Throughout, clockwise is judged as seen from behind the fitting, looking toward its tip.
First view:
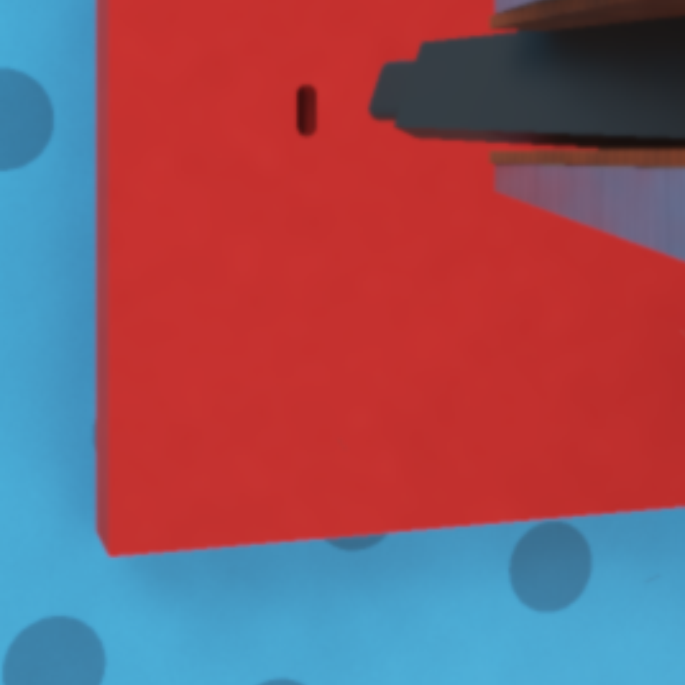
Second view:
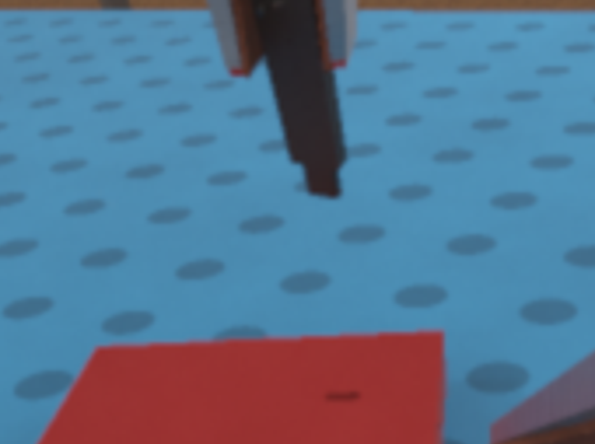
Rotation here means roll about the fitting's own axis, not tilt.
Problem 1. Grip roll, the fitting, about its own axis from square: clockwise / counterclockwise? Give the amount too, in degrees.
21.2° clockwise
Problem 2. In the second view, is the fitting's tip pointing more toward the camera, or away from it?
Away
